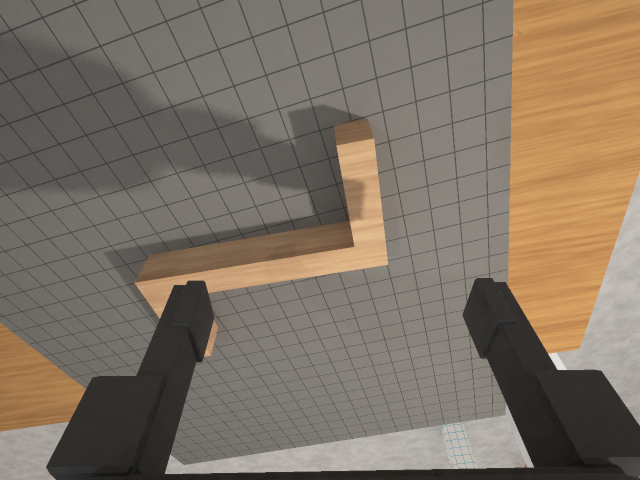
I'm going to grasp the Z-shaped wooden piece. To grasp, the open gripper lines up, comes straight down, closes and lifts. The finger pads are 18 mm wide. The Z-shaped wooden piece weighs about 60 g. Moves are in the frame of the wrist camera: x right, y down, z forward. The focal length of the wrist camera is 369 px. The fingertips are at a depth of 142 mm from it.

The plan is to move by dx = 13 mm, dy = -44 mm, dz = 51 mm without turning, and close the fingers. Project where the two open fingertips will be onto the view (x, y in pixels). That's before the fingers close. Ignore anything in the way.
(265, 199) and (453, 198)

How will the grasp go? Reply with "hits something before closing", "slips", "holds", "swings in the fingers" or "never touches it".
holds
